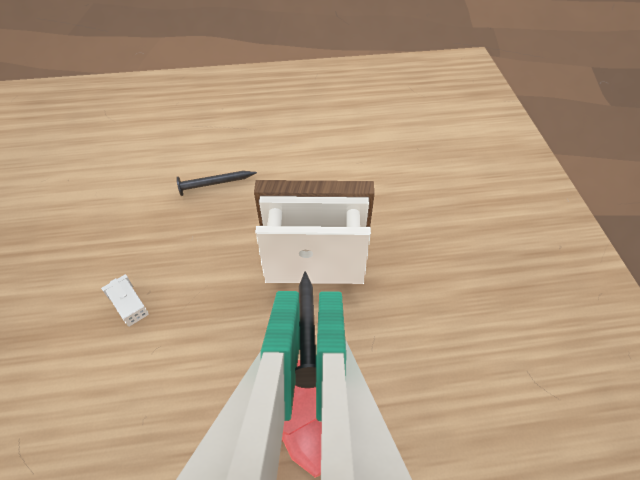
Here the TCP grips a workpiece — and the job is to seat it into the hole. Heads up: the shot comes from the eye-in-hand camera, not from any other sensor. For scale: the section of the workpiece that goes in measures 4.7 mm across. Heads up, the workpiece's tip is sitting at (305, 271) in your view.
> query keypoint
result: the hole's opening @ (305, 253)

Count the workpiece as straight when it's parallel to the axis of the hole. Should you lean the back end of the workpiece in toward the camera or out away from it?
away
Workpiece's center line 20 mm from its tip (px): (306, 317)
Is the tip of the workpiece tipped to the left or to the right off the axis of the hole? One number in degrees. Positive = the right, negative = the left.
-3
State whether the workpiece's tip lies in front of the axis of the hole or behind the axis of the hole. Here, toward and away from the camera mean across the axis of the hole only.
In front
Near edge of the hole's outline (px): (306, 249)
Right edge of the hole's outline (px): (313, 254)
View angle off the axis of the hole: 55°
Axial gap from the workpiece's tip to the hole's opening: 1.11 cm
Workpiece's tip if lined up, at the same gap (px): (304, 279)
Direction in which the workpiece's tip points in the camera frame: [-0.06, -0.64, 0.76]
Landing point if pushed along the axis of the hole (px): (306, 245)
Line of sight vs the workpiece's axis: 45°
